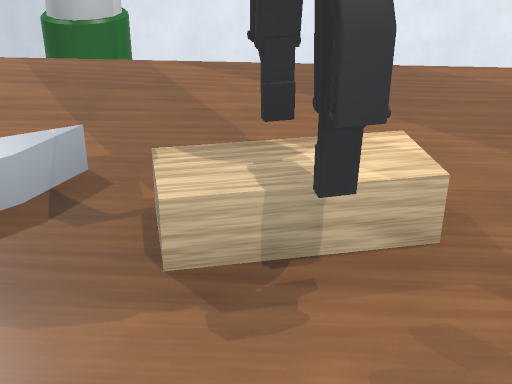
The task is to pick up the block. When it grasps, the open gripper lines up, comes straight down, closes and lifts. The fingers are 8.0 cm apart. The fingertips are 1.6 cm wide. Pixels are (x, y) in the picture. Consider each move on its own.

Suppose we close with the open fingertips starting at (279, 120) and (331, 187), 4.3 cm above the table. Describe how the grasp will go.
The fingers miss it, and close on air.

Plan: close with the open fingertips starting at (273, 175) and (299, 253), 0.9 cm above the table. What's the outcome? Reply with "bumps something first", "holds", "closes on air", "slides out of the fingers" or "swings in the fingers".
holds

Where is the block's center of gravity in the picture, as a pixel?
(293, 194)

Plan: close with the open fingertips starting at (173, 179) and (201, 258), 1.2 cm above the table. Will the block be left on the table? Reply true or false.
false

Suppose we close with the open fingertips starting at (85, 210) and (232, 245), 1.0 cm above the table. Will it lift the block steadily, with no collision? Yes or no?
No

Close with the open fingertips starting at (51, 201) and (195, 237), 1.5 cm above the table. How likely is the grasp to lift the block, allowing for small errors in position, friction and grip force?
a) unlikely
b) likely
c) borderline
a
